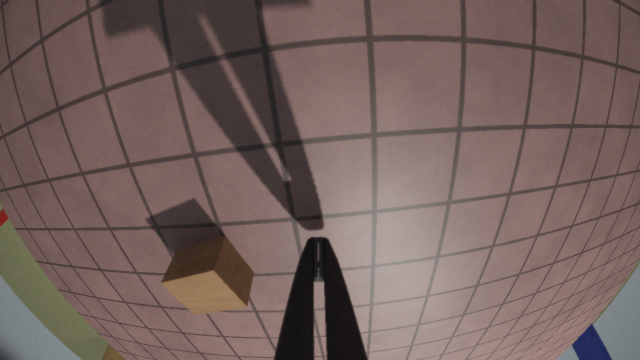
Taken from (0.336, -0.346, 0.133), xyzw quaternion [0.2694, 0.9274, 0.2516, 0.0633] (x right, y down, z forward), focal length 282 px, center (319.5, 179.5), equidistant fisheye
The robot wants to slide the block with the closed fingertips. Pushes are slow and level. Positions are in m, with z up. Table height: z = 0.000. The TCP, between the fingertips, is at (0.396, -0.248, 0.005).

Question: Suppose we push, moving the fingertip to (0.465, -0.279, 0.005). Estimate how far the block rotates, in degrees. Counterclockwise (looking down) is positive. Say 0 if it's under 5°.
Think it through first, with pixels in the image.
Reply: The push goes from (318, 239) to (204, 249).
In the image, it goes mostly left.
The center of mass is at (208, 278). Projected to the push's height, it's at (212, 267).
The push's line passes above the center of mass.
Pushing left, above the center of mass, turns it counterclockwise.
Answer: 43

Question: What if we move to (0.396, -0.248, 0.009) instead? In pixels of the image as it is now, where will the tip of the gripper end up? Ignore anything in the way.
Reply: (318, 243)

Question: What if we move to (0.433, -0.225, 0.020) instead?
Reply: (288, 298)

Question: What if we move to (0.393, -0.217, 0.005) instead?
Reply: (346, 266)
